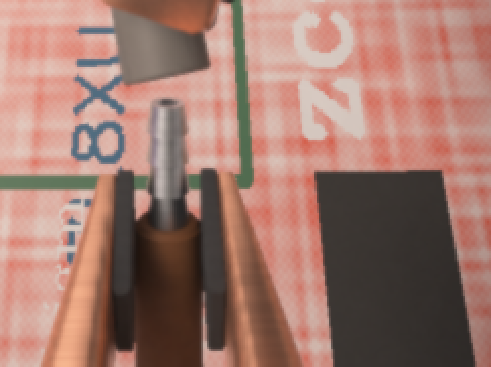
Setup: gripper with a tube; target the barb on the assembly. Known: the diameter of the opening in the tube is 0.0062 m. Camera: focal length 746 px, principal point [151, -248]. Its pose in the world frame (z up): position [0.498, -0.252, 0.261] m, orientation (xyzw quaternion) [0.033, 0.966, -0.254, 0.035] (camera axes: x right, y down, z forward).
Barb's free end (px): [167, 103]
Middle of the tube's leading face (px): [167, 77]
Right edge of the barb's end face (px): [184, 103]
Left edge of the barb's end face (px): [150, 102]
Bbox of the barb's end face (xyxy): [151, 97, 183, 108]
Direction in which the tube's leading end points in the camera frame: [0.19, 0.89, -0.41]
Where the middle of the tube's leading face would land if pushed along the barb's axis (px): [168, 185]
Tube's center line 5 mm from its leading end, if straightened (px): [167, 27]
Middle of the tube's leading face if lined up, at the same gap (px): [167, 22]

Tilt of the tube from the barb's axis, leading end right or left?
Right

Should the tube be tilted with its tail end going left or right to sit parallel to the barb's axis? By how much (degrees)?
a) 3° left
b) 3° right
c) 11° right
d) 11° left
c

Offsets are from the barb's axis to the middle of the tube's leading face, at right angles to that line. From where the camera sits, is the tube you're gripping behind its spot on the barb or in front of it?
In front

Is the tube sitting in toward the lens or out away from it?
in

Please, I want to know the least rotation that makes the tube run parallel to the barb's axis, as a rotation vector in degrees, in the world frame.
[-16, -3, -11]

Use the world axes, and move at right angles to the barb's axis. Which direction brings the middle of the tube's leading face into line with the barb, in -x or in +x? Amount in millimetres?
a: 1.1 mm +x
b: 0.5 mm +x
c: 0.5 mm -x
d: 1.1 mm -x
a

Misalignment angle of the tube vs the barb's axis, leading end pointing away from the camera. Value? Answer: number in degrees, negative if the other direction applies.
-17

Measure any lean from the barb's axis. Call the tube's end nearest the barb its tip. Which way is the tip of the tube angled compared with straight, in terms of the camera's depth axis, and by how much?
Toward the camera, 17°

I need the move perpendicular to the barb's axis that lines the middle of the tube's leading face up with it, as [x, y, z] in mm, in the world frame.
[1.1, -9.5, -23.1]
